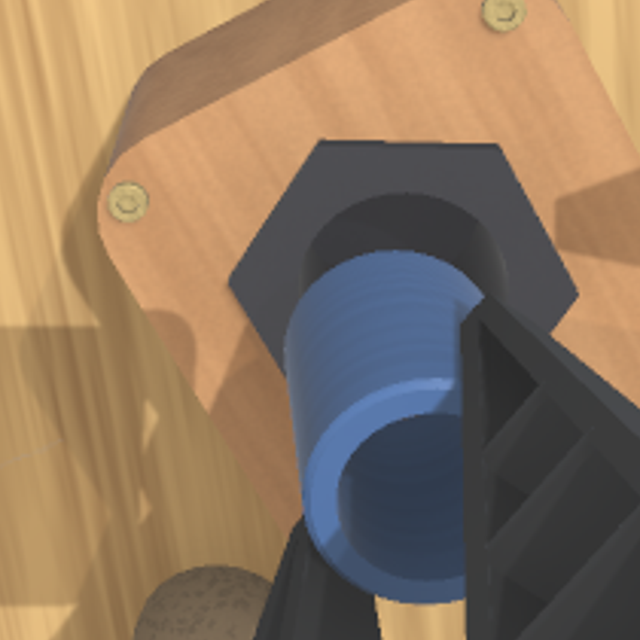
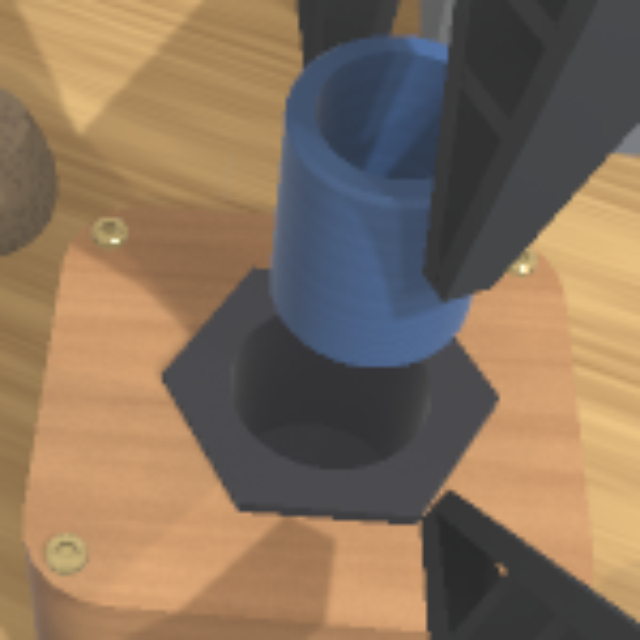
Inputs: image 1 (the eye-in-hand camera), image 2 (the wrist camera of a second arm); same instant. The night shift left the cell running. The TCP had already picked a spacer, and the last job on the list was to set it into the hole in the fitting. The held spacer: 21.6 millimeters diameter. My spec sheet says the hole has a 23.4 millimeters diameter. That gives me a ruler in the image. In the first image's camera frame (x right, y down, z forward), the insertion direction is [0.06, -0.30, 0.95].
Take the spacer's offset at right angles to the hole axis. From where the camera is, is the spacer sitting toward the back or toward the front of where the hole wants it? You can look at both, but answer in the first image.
front
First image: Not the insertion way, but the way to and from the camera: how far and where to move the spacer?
2.1 mm farther from the camera
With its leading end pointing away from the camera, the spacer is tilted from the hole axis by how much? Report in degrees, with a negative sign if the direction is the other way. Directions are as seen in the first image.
1
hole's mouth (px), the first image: [402, 289]
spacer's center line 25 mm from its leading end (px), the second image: [398, 129]
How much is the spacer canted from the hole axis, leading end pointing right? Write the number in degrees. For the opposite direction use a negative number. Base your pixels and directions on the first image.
-4
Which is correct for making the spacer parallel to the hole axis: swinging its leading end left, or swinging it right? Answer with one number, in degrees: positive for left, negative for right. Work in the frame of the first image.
-4
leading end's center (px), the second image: [370, 283]
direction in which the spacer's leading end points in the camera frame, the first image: [0.00, -0.28, 0.96]
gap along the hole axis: 17.4 mm
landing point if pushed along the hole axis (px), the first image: [381, 275]
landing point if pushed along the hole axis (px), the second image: [353, 377]
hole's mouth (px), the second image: [330, 384]
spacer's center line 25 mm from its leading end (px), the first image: [427, 484]
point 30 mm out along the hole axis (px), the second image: [358, 212]
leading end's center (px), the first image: [391, 349]
